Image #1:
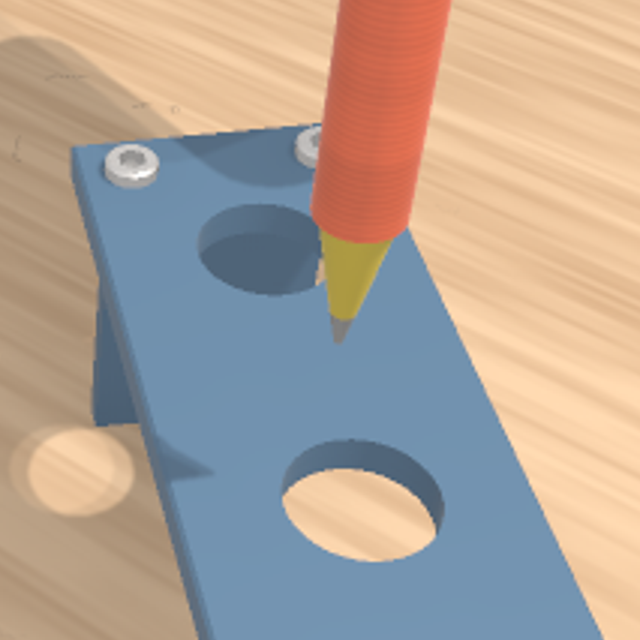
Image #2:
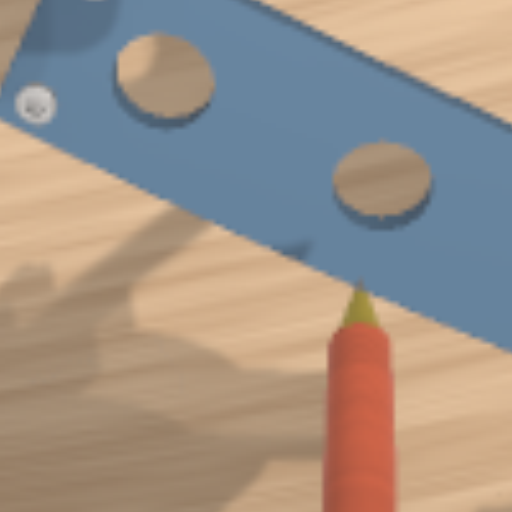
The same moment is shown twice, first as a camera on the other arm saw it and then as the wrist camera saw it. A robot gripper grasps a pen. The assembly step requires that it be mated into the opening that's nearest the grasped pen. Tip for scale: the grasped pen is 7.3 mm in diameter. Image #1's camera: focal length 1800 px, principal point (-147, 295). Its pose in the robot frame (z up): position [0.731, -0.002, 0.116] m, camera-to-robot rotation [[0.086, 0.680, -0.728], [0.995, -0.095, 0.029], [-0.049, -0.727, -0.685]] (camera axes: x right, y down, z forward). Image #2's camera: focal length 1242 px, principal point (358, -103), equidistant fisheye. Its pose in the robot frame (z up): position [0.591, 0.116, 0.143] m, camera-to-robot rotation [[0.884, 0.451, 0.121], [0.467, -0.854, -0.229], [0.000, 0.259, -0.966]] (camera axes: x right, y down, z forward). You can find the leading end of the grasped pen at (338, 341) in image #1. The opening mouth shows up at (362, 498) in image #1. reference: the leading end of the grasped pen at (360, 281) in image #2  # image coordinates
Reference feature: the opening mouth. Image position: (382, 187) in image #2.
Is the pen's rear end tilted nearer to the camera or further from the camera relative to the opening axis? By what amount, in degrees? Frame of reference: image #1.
nearer, 1 degree
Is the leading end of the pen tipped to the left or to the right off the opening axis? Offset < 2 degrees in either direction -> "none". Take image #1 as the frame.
none
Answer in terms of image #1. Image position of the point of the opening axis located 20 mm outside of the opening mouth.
(398, 335)
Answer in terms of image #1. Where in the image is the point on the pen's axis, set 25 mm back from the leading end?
(379, 94)
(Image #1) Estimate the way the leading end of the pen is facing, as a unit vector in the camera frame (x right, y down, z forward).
[0.07, 0.72, 0.69]
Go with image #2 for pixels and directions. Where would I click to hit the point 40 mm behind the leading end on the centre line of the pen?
(359, 504)
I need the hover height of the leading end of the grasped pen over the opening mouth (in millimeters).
18.9 mm
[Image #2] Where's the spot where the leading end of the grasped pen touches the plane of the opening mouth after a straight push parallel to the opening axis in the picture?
(360, 208)
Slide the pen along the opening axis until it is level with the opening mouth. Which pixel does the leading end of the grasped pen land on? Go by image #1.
(309, 493)
